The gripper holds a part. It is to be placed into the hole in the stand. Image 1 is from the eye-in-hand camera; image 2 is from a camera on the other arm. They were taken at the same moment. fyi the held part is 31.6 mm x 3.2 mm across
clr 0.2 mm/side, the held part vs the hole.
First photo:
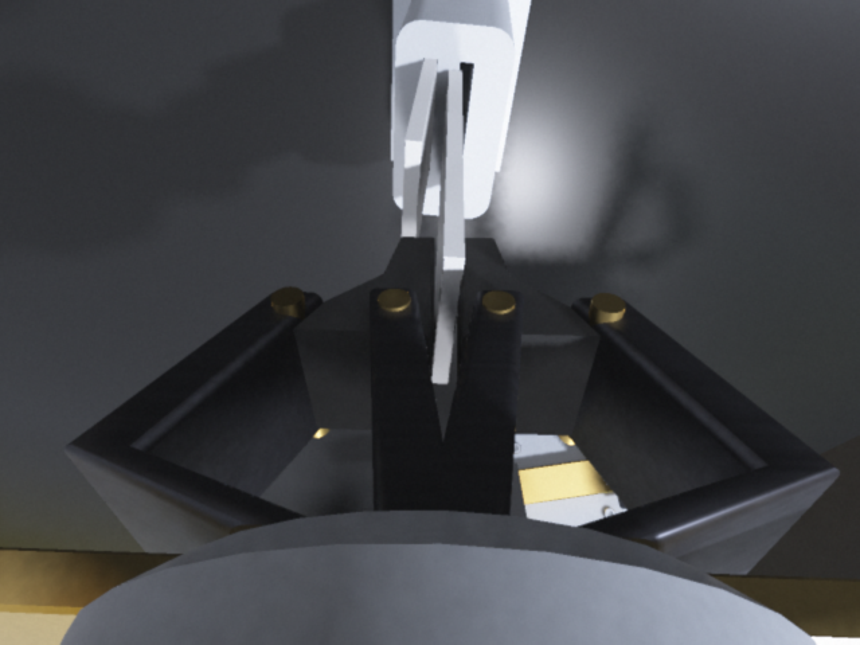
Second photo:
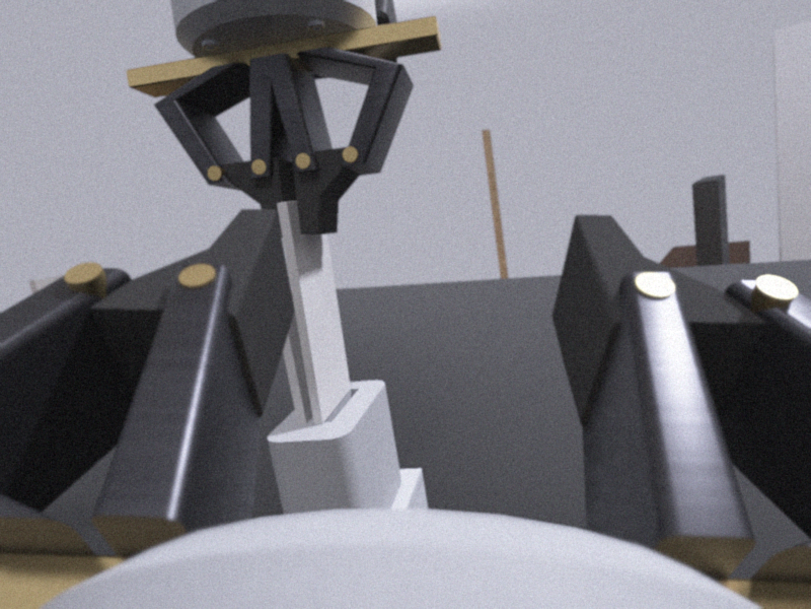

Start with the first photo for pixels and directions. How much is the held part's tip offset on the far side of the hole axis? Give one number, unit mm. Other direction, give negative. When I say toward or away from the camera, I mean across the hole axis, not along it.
1.6
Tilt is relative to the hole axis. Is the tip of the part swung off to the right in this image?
No.
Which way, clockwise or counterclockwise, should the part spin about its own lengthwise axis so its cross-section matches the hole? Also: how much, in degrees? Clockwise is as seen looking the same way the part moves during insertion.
Clockwise, 0.7°
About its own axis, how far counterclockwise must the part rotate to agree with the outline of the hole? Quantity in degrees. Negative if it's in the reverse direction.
-0.7
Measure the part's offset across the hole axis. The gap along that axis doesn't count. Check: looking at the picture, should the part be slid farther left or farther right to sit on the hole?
Farther right
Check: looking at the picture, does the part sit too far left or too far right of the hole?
Too far left
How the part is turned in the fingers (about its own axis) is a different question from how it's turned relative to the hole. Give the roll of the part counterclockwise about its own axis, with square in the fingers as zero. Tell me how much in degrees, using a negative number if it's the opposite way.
-3.7
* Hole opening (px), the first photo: (460, 124)
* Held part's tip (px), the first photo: (450, 130)
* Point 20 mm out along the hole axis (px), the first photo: (457, 160)
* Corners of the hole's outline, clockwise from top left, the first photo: (460, 61), (474, 63), (460, 178), (447, 177)
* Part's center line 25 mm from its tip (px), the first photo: (449, 178)
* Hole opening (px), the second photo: (342, 404)
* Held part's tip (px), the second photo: (333, 405)
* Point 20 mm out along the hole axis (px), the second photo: (332, 352)
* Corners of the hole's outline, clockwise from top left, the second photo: (350, 389), (359, 388), (331, 422), (321, 422)
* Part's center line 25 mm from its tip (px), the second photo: (323, 339)
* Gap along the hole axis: 0.4 mm
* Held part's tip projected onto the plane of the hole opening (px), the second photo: (333, 406)
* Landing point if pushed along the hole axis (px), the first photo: (450, 129)
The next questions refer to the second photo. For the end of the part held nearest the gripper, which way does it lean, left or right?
right
